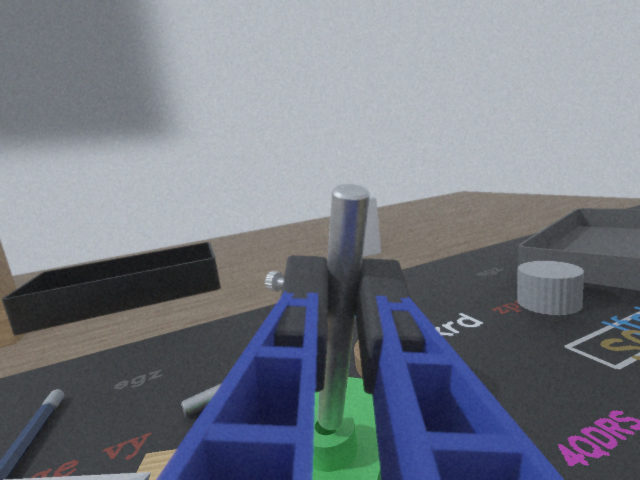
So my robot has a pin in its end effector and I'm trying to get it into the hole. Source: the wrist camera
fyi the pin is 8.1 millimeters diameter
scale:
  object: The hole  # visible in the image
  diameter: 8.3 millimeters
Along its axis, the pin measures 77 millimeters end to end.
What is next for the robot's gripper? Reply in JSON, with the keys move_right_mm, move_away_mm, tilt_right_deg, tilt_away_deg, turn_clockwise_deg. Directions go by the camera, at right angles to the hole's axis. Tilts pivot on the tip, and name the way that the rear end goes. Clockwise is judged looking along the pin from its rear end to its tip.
{"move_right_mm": -1.2, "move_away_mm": 1.4, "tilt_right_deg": -8, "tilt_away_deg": 17, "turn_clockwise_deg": 0}
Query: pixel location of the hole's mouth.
(327, 425)
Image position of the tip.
(330, 418)
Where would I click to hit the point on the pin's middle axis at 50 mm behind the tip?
(341, 293)
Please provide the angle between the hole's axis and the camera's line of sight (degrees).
50°
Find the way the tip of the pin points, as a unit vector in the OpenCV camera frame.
[-0.04, 0.87, 0.49]
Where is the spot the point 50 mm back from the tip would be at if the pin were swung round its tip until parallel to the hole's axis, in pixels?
(310, 268)
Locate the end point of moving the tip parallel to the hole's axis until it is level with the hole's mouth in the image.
(331, 428)
